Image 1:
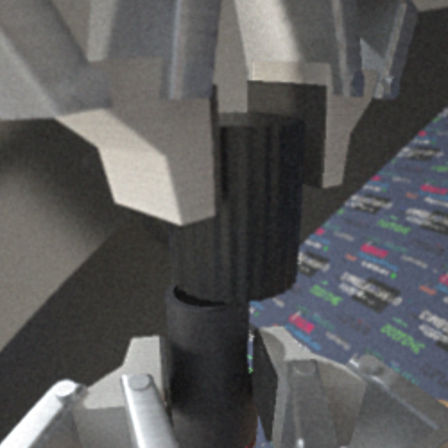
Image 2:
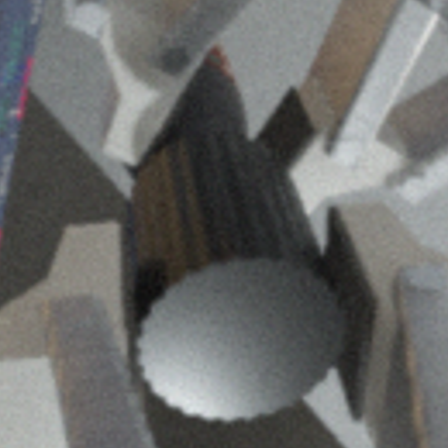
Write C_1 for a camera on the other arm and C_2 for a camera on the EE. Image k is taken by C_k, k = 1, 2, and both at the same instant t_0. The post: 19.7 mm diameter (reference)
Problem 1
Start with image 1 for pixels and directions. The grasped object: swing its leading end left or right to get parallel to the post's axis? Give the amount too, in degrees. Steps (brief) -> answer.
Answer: Leading end at [234, 272]
30 mm back along its center line: [232, 126]
If it were straight, that would be at [233, 126]
The difference has a component of 0.3 px left
At about 5.6 px/mm, that's 0.3 / 5.6 = 0.1 mm
Its tail end leans asin(0.1 / 30) = 0° that way
So: 0°

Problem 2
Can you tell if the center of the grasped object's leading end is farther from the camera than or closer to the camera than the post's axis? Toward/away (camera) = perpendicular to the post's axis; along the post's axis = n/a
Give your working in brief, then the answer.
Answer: Image 1: leading end at [234, 272], post at [208, 289]
Image 2: leading end at [213, 207], post at [200, 233]
Let g be the gap along the axis, d the offset away from image 1's camera, and s the offset to the right in image 1
s ≈ 5.7 mm
In image 1 it looks 3.5 mm out along the axis: 0.89 g + 0.46 d - 0.01 s = 3.5
In image 2 it looks 2.6 mm across the axis (right is positive): -0.75 d - 0.66 s = 2.6
Solving: g = 8.4 mm, d = -8.5 mm
So: Closer
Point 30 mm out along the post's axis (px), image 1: [204, 162]
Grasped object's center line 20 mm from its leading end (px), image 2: [231, 287]
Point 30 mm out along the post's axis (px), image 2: [222, 354]
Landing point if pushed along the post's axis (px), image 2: [207, 179]
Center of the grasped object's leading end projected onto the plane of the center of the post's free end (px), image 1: [233, 308]

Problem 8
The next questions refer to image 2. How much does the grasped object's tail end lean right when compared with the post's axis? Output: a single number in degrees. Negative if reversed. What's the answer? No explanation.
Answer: 0
